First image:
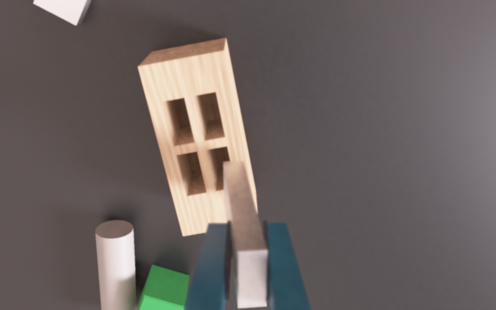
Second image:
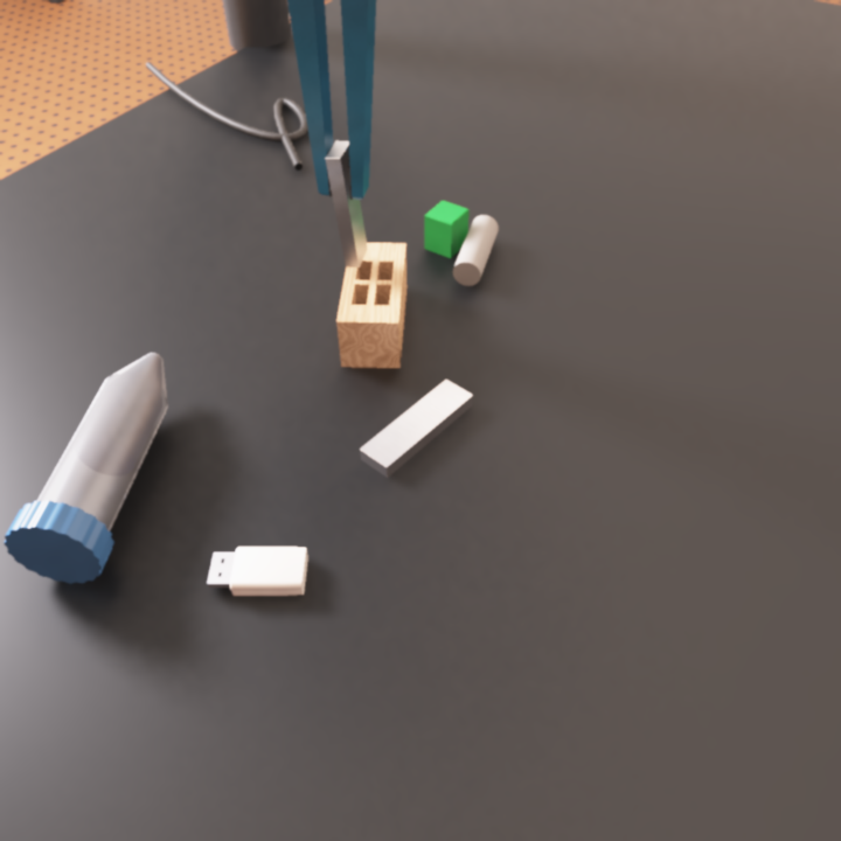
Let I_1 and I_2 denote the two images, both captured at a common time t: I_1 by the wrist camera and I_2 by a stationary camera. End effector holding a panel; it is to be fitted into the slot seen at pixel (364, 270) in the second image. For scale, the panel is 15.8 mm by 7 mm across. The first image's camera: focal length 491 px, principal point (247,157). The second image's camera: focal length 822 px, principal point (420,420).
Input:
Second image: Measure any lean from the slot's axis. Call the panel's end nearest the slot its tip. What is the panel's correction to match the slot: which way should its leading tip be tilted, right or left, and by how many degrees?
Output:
Left, 4.8 degrees
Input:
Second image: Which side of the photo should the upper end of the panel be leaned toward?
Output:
The right.
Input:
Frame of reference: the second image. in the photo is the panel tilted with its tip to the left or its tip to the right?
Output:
right
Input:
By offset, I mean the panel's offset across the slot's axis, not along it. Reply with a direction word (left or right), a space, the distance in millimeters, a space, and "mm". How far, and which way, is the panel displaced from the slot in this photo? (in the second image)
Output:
left 3.1 mm
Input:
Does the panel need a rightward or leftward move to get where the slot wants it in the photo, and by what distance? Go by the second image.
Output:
Rightward, 3.1 mm
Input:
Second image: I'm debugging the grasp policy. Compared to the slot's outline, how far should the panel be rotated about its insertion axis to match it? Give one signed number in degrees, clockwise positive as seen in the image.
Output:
-10.3°
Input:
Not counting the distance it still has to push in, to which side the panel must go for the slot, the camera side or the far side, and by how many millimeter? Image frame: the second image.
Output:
To the camera side, 4.3 mm.
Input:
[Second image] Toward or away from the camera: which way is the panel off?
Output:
Away from the camera
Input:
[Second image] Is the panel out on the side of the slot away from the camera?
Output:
Yes
